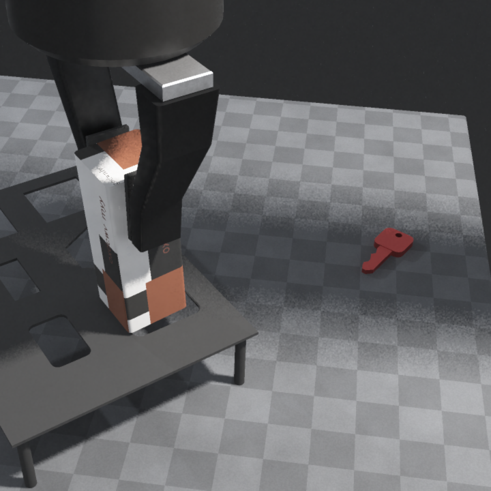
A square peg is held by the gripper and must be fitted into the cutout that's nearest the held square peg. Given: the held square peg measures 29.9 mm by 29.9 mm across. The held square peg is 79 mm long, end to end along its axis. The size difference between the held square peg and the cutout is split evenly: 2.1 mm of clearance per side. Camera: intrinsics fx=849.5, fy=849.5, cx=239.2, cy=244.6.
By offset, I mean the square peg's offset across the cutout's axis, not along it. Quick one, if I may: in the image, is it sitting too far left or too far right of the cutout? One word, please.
left
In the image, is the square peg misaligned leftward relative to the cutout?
Yes
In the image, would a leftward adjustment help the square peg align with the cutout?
No
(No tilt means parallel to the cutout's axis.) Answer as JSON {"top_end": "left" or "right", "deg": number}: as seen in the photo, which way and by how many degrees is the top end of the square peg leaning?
{"top_end": "left", "deg": 3}
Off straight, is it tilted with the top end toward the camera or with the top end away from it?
Top toward
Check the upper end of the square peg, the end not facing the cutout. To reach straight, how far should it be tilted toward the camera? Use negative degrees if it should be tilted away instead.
-2°
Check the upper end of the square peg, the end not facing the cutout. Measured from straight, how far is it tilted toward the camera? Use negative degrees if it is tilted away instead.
2°
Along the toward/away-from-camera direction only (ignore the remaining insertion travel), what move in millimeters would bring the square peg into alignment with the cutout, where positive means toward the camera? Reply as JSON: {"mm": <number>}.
{"mm": -2.2}
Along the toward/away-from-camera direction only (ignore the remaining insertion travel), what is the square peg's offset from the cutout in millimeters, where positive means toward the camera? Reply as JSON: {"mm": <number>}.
{"mm": 2.2}
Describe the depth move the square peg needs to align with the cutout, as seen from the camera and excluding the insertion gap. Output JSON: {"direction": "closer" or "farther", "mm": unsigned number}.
{"direction": "farther", "mm": 2.2}
